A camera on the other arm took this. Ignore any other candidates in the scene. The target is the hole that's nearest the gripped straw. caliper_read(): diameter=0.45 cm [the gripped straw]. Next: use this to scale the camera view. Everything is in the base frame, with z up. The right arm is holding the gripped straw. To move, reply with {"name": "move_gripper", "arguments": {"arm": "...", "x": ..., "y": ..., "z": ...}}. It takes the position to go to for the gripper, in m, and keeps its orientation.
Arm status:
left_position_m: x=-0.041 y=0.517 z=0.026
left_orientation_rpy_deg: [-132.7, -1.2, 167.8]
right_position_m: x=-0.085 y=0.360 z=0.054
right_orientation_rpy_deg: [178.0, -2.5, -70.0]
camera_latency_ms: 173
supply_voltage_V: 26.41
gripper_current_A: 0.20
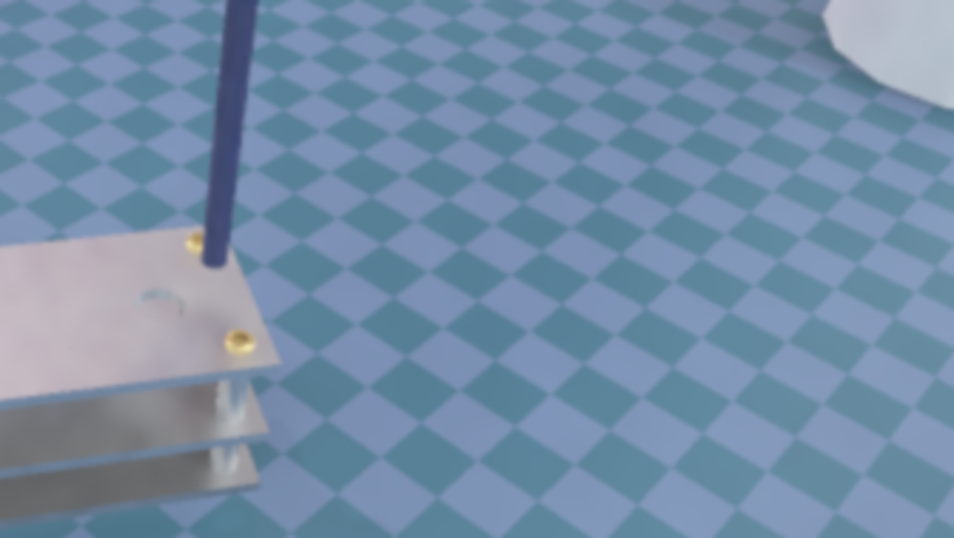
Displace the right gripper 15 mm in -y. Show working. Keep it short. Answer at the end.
Now at x=-0.085 y=0.360 z=0.054
Move by x=0.000 y=-0.015 z=0.000
x: -0.085 + 0.000 = -0.085
y: 0.360 - 0.015 = 0.345
z: 0.054 + 0.000 = 0.054
Answer: {"name": "move_gripper", "arguments": {"arm": "right", "x": -0.085, "y": 0.345, "z": 0.054}}

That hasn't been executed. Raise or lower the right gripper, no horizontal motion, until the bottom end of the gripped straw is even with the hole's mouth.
{"name": "move_gripper", "arguments": {"arm": "right", "x": -0.085, "y": 0.360, "z": 0.046}}
